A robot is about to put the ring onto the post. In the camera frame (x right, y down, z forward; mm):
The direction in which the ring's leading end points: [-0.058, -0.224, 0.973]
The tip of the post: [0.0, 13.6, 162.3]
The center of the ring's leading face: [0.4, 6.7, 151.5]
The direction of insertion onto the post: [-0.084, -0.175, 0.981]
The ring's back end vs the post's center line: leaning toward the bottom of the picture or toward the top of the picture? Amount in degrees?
Down, 3 degrees
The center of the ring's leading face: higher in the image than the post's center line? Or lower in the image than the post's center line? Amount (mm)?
Higher, 8.6 mm
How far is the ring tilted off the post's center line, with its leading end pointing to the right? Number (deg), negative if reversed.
1
